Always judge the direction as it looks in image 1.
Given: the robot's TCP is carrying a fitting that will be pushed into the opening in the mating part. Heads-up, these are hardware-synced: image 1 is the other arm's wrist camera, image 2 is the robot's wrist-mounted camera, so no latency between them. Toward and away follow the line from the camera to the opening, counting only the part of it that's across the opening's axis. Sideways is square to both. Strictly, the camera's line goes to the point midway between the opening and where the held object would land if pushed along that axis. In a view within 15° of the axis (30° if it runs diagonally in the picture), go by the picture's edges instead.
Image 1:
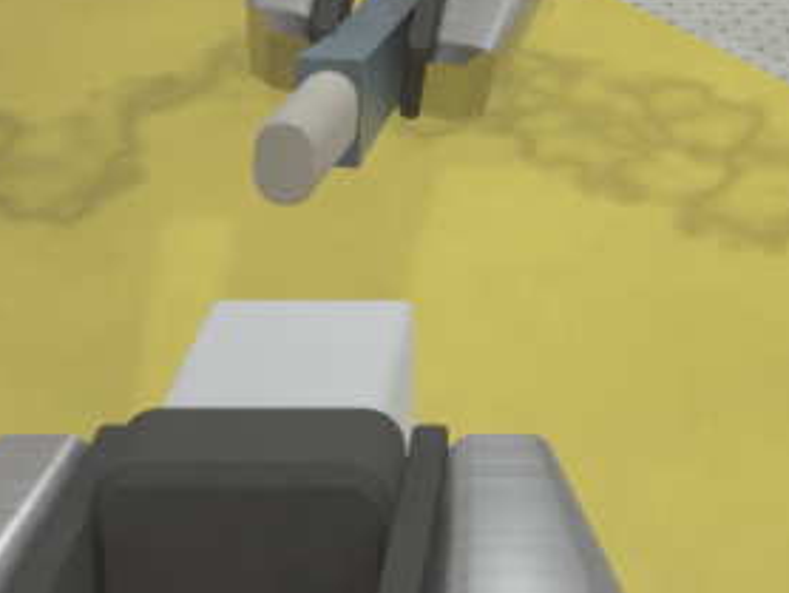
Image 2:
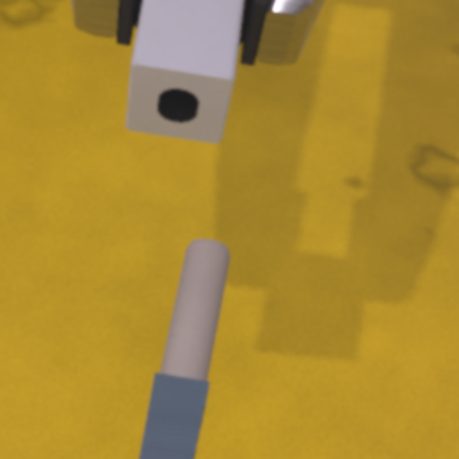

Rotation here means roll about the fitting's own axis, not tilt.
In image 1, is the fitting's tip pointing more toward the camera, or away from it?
Toward

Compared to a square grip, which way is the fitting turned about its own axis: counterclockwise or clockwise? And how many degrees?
8 degrees counterclockwise
